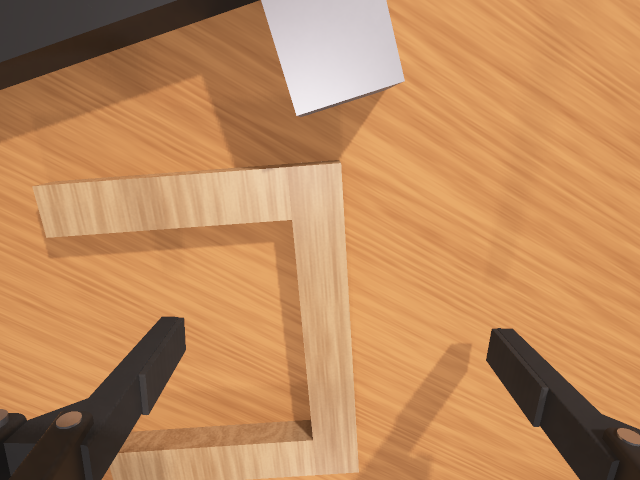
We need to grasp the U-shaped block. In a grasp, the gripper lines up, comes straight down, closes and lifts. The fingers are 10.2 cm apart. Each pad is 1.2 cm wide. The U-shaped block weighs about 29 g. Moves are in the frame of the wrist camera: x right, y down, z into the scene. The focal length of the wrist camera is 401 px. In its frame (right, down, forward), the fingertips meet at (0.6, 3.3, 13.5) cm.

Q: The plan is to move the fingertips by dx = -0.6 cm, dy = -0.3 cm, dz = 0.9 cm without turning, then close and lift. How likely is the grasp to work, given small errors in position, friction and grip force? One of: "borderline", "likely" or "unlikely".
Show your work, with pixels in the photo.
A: Open fingertips: (178, 318) and (461, 328)
Their height above the table: 0.3 cm
Way in: clear.
The fingers overlap it by 0.8 cm from their tips.
Width at the pads: 1.7 cm
Once gripped, the pads press on it head-on.
Weight: about 29 g
Center of mass: (251, 335), 2.8 cm horizontally from the middle of where it's gripped
The pads can hold that.
Answer: likely
